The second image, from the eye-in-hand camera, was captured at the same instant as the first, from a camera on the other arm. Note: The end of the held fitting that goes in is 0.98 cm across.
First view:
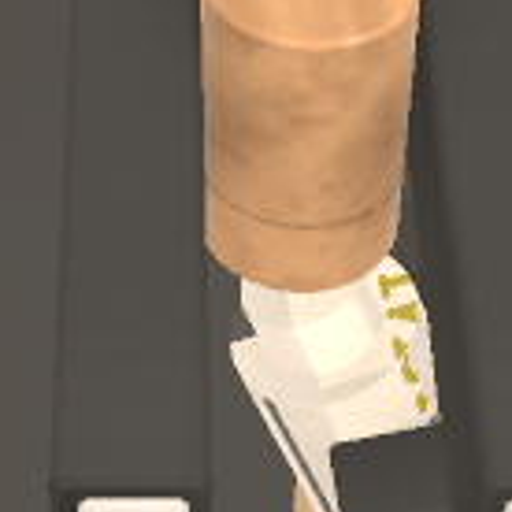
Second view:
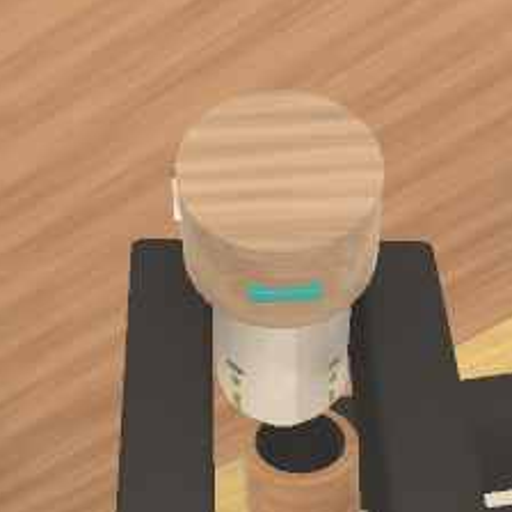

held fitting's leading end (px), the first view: (299, 276)
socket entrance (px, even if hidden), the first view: (297, 218)
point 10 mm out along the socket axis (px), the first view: (292, 308)
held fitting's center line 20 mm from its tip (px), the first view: (374, 425)
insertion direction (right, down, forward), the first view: [0.00, -0.80, -0.61]
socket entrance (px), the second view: (299, 440)
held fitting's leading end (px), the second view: (282, 390)
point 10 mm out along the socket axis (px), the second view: (297, 376)
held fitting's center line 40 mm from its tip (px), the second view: (278, 180)
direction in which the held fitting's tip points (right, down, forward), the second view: [0.07, 0.68, 0.73]
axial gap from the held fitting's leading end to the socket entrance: 8.6 mm
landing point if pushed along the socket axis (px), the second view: (285, 445)
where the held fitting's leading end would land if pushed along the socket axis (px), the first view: (304, 198)
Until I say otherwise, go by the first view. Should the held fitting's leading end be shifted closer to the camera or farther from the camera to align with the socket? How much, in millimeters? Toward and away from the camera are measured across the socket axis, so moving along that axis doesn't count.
closer, 2.0 mm
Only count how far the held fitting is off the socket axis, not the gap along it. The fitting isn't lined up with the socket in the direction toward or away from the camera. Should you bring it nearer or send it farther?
Nearer
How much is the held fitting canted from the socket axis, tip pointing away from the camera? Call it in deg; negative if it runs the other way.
-3.3
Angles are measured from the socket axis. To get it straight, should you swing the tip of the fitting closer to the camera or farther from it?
farther
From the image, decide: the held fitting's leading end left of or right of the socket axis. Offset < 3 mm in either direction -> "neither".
neither
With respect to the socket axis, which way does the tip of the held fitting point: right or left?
left
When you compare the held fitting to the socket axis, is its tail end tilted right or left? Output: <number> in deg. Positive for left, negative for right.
-19.8
